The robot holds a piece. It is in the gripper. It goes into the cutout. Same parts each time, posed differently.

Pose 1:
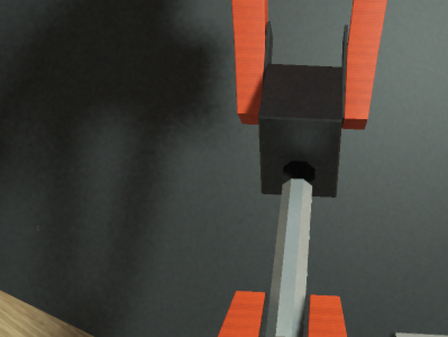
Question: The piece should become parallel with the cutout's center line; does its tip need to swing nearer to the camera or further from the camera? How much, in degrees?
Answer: 0°
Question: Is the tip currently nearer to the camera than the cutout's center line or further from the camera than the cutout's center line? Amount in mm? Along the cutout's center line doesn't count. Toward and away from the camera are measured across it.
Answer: 0 mm
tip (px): (297, 189)
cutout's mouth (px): (298, 173)
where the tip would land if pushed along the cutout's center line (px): (298, 173)
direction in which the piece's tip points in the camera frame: [0.05, -0.67, 0.74]

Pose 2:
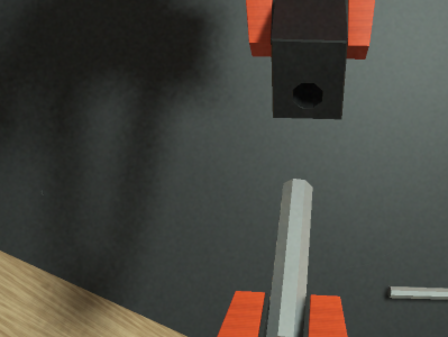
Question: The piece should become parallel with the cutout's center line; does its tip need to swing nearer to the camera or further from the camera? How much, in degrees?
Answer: nearer, 1°
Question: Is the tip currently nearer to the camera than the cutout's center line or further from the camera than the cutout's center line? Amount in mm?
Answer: further, 6 mm
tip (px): (297, 189)
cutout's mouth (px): (307, 95)
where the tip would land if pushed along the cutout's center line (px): (300, 113)
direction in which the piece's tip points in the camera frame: [0.05, -0.67, 0.74]

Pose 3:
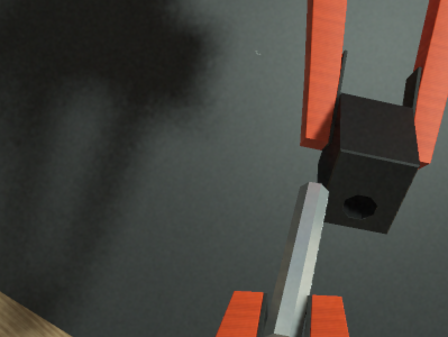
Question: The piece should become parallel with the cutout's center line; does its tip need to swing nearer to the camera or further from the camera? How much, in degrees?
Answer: nearer, 2°
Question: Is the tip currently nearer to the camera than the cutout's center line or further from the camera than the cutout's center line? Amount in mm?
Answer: nearer, 6 mm
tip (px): (313, 193)
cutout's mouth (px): (359, 207)
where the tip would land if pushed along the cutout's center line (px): (314, 188)
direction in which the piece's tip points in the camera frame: [0.15, -0.64, 0.75]

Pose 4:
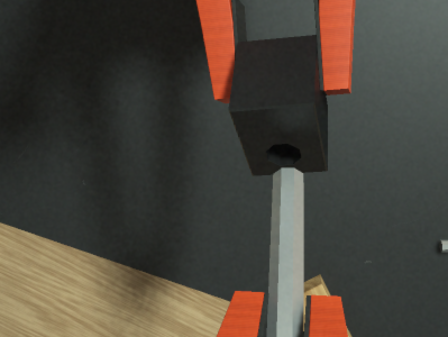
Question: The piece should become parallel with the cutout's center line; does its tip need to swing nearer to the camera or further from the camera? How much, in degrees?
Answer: nearer, 3°
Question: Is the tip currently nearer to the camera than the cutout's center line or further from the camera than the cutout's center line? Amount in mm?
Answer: 0 mm
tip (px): (288, 177)
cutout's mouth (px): (283, 155)
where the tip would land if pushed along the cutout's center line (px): (289, 154)
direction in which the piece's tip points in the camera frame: [-0.01, -0.77, 0.64]

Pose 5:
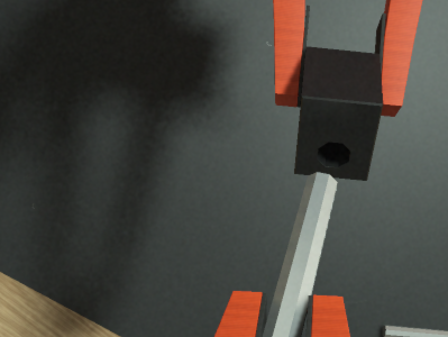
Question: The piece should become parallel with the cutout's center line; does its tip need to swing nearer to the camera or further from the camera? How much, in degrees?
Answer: further, 6°
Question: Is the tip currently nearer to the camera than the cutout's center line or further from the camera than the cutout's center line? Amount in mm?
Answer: nearer, 2 mm
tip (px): (322, 183)
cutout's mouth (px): (333, 155)
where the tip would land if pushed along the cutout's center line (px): (323, 148)
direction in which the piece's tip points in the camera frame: [0.21, -0.73, 0.65]

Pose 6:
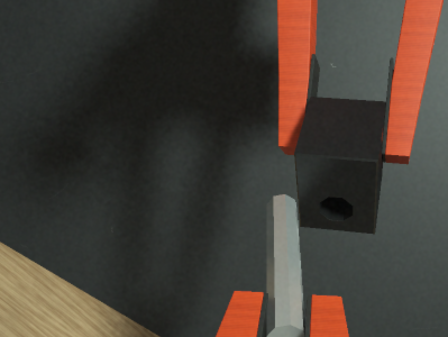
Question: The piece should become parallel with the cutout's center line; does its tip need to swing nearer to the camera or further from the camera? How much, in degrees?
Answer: nearer, 13°
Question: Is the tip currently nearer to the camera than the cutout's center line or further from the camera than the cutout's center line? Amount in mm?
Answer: further, 2 mm
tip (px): (281, 206)
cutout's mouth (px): (336, 209)
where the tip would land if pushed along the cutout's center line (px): (282, 203)
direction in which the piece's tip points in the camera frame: [-0.06, -0.53, 0.85]

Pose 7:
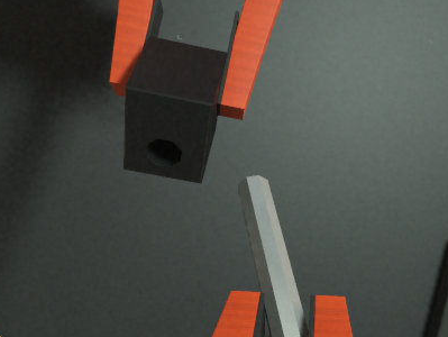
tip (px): (253, 186)
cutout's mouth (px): (163, 153)
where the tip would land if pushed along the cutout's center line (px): (255, 171)
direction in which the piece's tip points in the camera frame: [-0.24, -0.70, 0.67]

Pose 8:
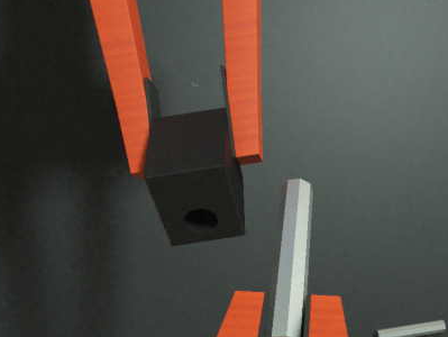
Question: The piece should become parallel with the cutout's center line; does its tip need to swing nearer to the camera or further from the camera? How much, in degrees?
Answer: further, 1°
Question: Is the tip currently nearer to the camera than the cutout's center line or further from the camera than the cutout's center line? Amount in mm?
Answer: nearer, 10 mm
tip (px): (297, 189)
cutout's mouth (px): (200, 220)
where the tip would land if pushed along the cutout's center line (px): (296, 185)
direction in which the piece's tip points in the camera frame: [0.05, -0.67, 0.74]
